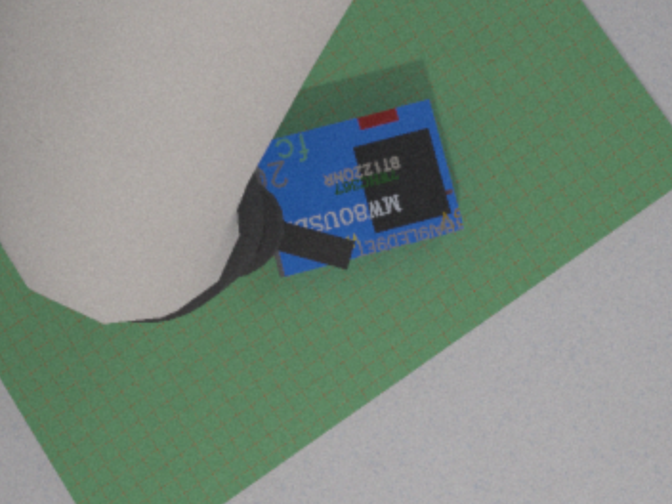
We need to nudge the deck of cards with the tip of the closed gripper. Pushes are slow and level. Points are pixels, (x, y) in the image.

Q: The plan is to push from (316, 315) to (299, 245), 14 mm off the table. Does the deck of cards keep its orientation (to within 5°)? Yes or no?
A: No
